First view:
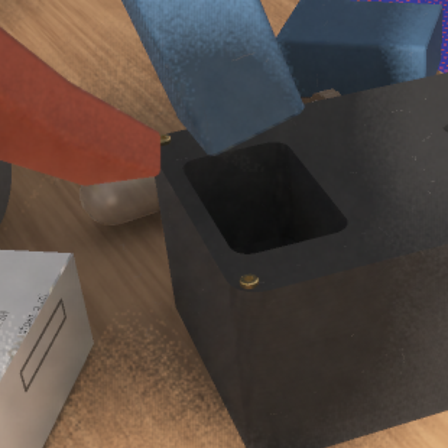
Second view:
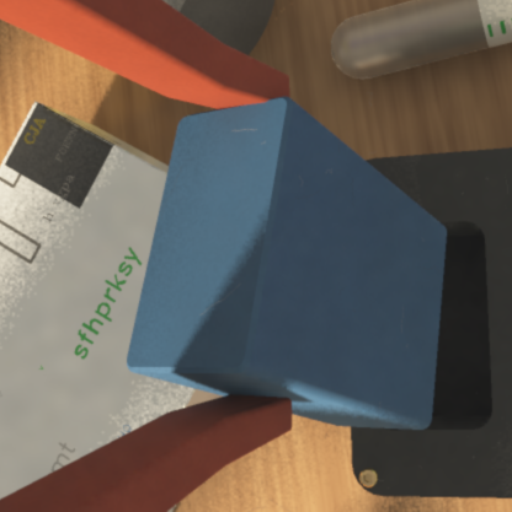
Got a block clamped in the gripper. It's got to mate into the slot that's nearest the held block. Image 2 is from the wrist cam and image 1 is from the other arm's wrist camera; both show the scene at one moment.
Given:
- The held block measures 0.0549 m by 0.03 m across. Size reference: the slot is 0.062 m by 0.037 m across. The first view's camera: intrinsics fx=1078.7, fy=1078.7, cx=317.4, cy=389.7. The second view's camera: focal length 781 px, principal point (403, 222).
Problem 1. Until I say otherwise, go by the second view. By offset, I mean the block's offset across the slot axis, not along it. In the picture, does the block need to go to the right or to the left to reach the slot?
It needs to go to the right.
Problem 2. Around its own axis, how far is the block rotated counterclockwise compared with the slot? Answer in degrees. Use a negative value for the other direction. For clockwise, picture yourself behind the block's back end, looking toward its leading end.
-2
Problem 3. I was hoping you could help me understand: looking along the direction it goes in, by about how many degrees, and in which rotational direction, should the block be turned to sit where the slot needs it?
2° counterclockwise
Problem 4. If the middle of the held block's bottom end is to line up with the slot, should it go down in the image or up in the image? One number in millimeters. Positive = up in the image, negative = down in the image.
-0.1
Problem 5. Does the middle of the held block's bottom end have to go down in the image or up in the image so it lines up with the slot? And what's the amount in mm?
0.1 mm down
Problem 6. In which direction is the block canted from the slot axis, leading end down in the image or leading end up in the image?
down
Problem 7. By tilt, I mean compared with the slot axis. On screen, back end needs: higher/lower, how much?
Lower, 14°
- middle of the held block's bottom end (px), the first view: (238, 115)
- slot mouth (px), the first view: (261, 193)
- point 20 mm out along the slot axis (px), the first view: (256, 135)
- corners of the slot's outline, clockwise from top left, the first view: (177, 162), (283, 139), (354, 228), (236, 258)
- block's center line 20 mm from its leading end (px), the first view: (209, 51)
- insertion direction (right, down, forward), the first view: [0.04, 0.76, 0.65]
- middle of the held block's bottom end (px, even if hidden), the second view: (390, 324)
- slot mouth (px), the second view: (427, 324)
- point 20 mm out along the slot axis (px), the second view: (414, 324)
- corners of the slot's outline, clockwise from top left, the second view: (365, 226), (484, 219), (493, 429), (370, 430)
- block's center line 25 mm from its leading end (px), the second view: (341, 298)
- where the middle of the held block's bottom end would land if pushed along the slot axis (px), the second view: (411, 324)
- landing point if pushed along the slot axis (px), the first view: (246, 196)
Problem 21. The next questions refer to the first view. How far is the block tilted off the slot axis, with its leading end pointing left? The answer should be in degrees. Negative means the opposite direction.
-19
